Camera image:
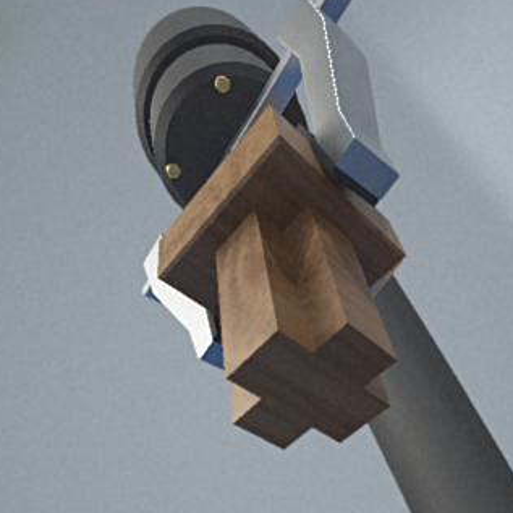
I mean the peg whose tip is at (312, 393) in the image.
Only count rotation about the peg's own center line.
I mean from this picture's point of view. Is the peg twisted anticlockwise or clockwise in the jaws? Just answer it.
Clockwise

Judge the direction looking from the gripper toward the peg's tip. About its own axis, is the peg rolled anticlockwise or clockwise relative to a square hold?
Anticlockwise

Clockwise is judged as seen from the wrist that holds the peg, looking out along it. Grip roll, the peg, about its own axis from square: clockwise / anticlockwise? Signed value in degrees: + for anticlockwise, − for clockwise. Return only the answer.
+5.9

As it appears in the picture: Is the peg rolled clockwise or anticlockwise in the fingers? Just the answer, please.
Clockwise
